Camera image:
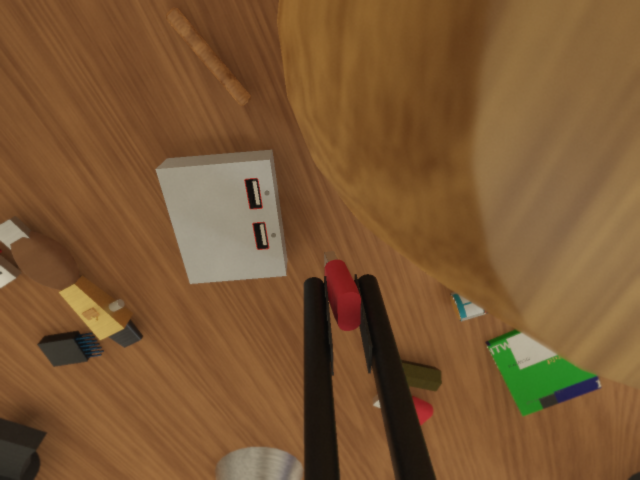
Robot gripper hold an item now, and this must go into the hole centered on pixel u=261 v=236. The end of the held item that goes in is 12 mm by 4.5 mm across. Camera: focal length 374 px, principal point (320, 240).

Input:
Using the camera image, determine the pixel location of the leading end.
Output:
(329, 263)
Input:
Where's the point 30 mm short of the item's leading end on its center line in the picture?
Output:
(346, 303)
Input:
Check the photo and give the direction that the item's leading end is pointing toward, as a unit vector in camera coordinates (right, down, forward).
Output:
[-0.17, -0.41, 0.90]
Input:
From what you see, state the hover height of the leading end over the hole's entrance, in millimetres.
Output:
2.5 mm
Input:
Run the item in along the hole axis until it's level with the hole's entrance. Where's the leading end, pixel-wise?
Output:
(329, 260)
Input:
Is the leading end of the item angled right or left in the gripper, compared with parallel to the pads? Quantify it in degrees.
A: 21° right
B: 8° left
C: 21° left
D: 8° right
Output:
B
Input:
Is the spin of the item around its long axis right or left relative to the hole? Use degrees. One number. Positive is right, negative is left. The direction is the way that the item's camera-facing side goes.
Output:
2
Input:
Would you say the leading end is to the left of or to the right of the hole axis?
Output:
right
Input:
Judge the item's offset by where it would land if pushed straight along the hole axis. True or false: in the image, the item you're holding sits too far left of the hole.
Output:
False
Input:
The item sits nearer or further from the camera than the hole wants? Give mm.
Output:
Further, 11.0 mm.
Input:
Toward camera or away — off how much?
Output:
11.0 mm away from the camera.
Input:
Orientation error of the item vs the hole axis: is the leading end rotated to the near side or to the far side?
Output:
far side
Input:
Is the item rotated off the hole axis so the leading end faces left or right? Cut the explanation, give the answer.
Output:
left
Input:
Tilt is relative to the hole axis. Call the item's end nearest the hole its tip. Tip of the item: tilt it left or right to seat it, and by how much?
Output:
Right by 7°
